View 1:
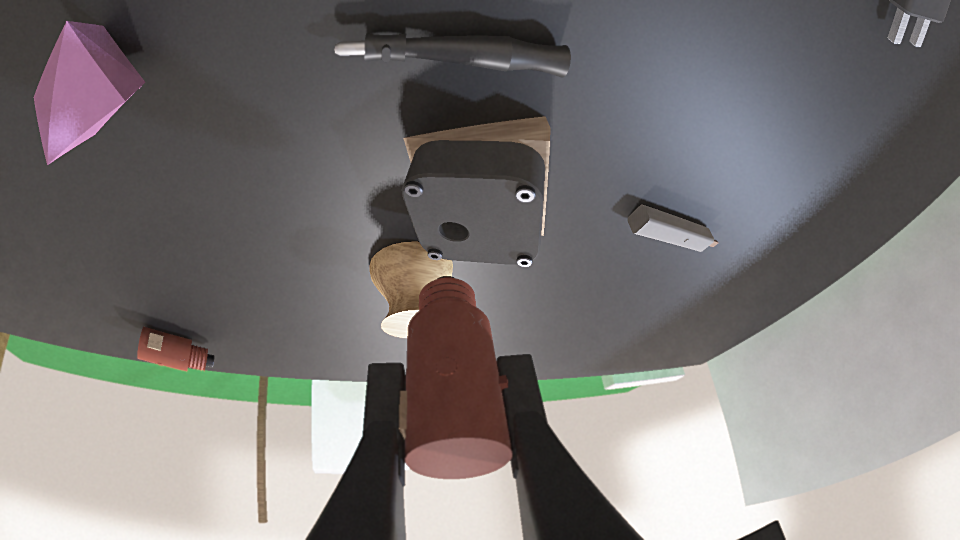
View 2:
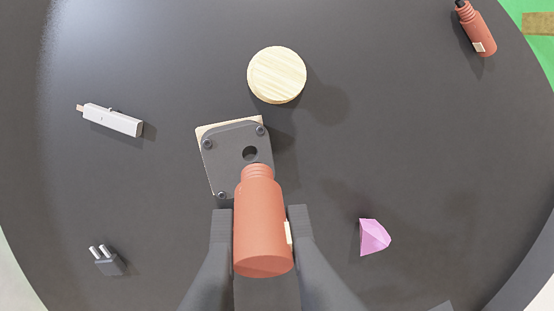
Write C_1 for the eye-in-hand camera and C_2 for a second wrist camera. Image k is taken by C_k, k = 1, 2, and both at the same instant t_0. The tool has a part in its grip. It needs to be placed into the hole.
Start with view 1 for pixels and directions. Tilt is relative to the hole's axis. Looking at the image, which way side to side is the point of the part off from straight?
Left
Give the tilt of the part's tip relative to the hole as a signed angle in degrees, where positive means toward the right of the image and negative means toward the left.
-10°
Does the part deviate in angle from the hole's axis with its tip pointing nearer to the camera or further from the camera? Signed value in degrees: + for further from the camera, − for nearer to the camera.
23
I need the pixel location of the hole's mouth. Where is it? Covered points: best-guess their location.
[453, 232]
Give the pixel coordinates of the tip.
[446, 286]
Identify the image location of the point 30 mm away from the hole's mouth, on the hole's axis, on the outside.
[436, 310]
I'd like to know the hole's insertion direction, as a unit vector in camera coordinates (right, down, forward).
[0.14, -0.85, 0.50]
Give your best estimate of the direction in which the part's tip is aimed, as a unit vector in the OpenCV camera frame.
[-0.10, -0.62, 0.77]
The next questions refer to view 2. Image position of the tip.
[256, 168]
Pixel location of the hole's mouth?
[250, 154]
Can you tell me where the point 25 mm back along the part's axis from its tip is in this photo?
[258, 203]
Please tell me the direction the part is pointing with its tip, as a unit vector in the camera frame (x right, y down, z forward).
[-0.10, -0.62, 0.77]
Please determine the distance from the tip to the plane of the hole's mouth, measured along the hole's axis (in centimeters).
2.21
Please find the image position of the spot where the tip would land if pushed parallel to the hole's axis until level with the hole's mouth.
[248, 156]
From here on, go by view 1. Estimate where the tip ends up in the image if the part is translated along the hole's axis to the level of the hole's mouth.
[458, 230]
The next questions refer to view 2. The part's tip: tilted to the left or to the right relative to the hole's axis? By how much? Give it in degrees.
12 degrees right
